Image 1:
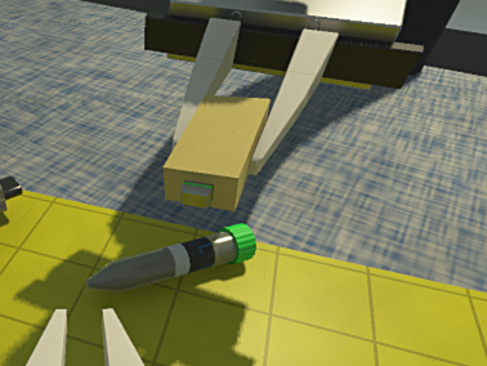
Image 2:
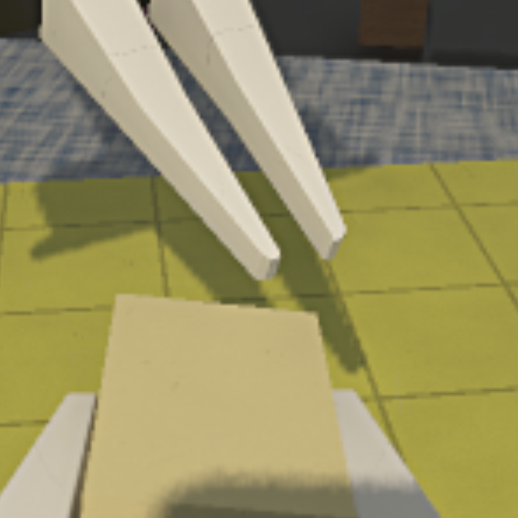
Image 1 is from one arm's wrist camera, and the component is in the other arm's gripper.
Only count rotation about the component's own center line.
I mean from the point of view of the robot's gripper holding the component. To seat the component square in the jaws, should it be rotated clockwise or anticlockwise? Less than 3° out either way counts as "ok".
Anticlockwise
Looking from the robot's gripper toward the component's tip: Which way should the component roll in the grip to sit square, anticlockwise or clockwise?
Anticlockwise
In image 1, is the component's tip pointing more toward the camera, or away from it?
Toward
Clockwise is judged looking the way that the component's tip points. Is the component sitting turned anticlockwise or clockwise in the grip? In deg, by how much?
Clockwise, 7°
